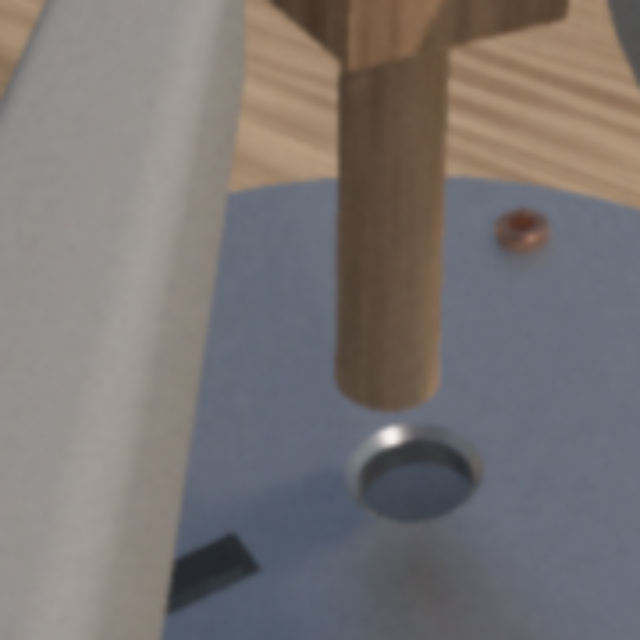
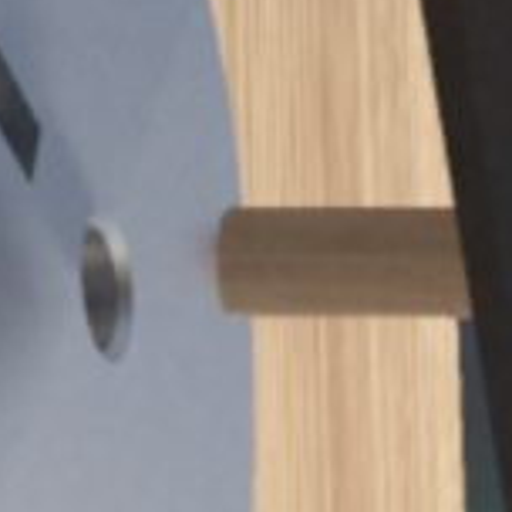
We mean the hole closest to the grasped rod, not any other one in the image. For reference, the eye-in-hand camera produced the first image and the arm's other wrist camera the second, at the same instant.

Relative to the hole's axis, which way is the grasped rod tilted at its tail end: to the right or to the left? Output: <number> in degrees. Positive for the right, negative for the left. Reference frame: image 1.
+8
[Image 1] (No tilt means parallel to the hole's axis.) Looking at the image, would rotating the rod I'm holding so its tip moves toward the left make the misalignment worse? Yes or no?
Yes
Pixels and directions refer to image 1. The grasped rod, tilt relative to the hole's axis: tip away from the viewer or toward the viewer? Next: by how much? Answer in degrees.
toward, 5 deg
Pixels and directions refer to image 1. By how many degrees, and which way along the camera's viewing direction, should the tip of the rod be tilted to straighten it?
5° away from the camera
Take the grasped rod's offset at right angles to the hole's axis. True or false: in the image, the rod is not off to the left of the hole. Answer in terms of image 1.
False
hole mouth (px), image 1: [413, 471]
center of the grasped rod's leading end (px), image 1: [386, 384]
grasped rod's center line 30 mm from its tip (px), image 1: [394, 21]
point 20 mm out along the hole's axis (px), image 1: [381, 260]
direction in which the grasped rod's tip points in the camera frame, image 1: [0.02, 0.93, 0.38]
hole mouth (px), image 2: [108, 286]
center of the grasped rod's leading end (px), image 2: [224, 261]
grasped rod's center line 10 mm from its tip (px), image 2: [369, 262]
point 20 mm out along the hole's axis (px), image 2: [389, 262]
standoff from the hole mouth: 8.5 mm
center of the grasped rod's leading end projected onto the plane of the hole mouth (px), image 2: [105, 271]
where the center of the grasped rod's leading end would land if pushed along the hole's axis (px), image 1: [399, 470]
